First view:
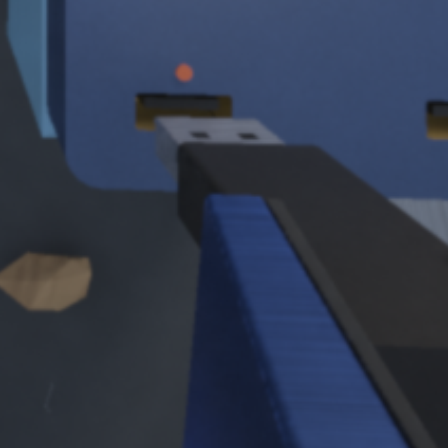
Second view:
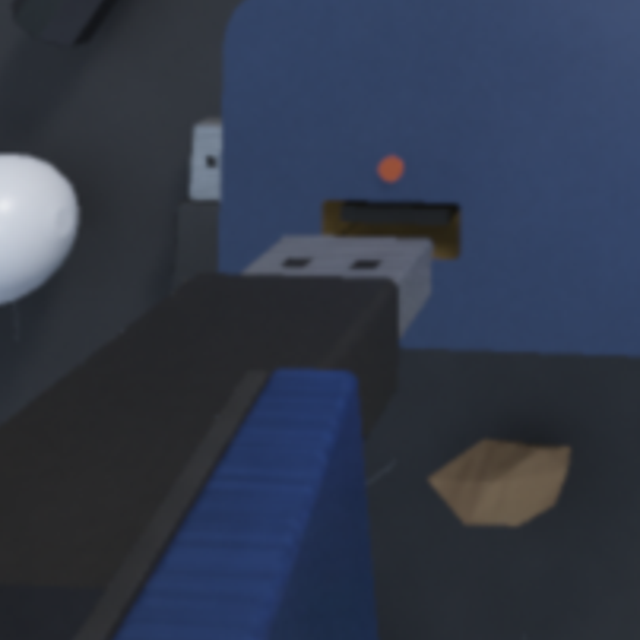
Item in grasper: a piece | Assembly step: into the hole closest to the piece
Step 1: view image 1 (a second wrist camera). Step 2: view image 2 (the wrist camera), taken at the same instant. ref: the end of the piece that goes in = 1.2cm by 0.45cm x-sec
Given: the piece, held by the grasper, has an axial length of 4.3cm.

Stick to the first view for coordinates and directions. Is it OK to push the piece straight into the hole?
Yes. It's lined up and straight, so push it straight in.
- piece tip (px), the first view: (205, 136)
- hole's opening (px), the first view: (183, 112)
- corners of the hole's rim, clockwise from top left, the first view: (135, 92), (232, 95), (232, 133), (135, 130)
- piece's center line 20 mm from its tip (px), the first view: (284, 219)
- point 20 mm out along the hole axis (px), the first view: (247, 180)
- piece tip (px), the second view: (357, 265)
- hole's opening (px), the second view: (390, 229)
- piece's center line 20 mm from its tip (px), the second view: (242, 389)
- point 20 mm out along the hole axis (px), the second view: (293, 331)
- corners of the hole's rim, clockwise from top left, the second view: (321, 199), (461, 202), (460, 259), (320, 255)
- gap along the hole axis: 8 mm
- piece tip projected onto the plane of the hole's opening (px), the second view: (390, 230)
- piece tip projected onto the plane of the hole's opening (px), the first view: (183, 113)

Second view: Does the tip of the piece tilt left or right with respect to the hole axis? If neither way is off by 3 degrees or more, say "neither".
neither
